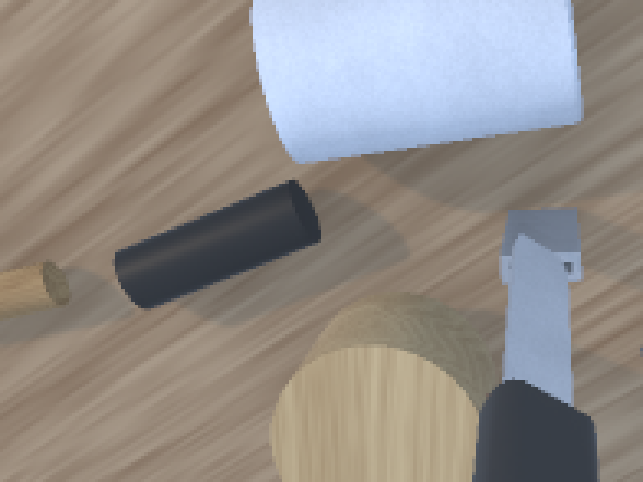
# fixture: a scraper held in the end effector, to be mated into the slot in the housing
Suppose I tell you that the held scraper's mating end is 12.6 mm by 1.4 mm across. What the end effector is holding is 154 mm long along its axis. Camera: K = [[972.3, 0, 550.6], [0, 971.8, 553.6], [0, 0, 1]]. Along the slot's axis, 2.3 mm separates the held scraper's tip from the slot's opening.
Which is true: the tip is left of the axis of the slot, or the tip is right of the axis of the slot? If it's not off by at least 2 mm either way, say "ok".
ok
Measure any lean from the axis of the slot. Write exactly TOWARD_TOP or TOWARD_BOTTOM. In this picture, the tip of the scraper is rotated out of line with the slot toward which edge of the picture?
TOWARD_TOP
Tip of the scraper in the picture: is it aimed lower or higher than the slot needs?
higher
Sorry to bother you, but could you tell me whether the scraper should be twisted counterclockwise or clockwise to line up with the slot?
Counterclockwise
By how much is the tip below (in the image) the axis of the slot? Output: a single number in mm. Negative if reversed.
-5
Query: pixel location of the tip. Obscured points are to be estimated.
(540, 246)
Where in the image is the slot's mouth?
(541, 268)
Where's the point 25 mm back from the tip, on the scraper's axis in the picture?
(539, 299)
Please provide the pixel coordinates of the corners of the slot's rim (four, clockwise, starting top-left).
(508, 264), (572, 261), (572, 272), (509, 275)
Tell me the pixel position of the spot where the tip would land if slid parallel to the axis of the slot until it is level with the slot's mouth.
(540, 244)
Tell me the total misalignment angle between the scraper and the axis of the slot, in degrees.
10
